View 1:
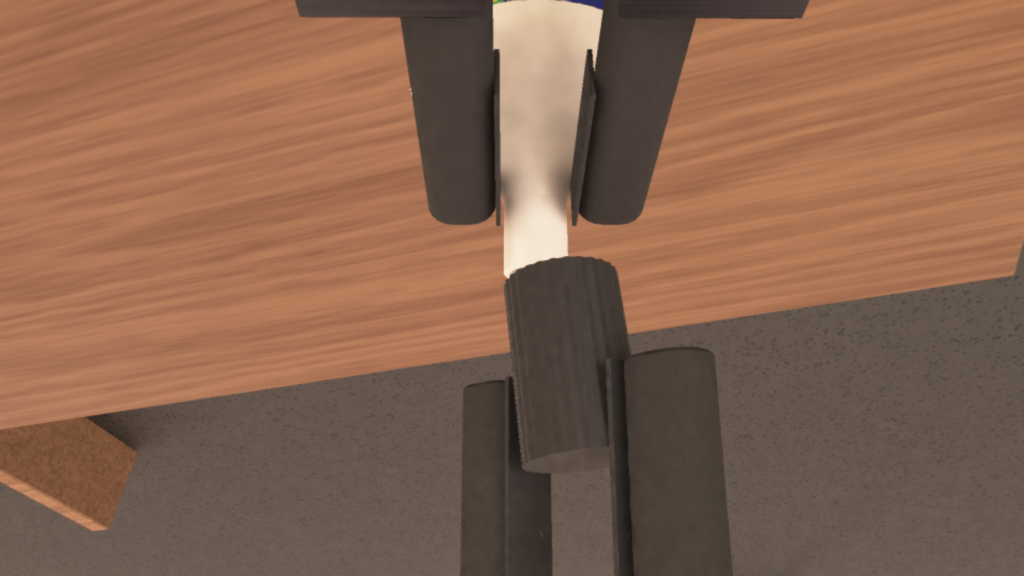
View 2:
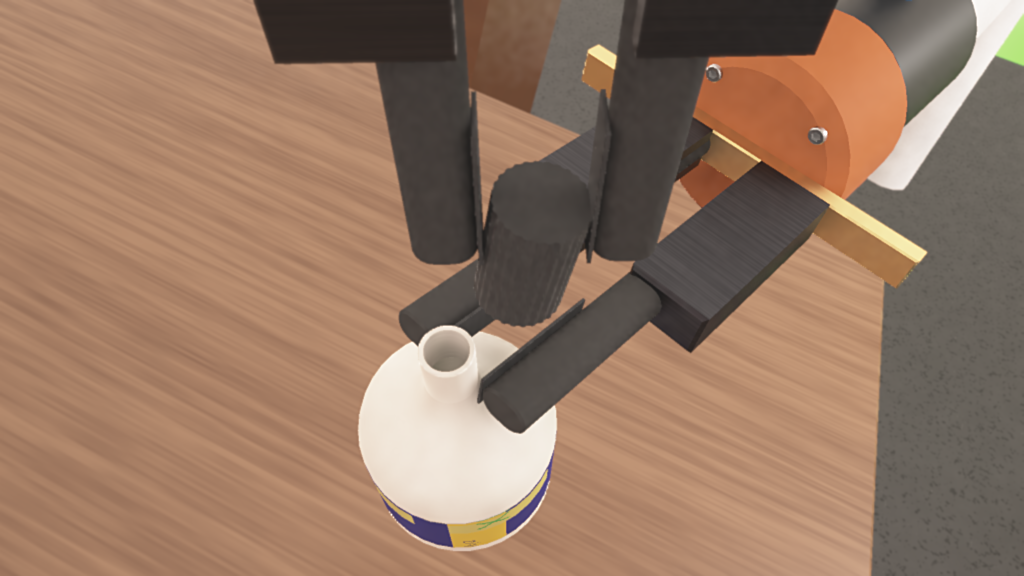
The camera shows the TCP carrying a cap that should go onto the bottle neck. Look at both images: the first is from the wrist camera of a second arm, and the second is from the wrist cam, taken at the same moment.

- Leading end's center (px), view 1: [560, 281]
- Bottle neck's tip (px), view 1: [536, 274]
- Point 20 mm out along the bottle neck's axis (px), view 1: [537, 384]
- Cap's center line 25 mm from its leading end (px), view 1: [582, 440]
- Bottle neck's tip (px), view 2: [446, 350]
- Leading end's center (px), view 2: [518, 288]
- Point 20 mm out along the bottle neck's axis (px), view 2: [438, 299]
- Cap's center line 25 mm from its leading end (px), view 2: [539, 211]
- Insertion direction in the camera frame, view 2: [0.00, 0.52, 0.85]
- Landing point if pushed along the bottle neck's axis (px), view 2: [517, 305]
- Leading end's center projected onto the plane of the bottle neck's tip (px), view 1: [559, 240]
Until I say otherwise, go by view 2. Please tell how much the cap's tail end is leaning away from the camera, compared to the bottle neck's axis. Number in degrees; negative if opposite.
0
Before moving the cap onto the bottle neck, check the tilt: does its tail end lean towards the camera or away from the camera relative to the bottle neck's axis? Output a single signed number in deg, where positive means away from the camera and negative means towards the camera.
0
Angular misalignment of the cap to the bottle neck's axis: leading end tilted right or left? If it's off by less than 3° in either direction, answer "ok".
Left
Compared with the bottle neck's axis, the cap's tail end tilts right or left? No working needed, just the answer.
Right
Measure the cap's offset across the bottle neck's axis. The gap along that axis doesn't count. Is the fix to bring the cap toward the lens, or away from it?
Toward the lens, 9 mm.
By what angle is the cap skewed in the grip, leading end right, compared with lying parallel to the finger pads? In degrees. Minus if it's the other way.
-8
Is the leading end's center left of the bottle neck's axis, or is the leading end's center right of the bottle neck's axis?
Right
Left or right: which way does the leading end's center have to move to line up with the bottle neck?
Left
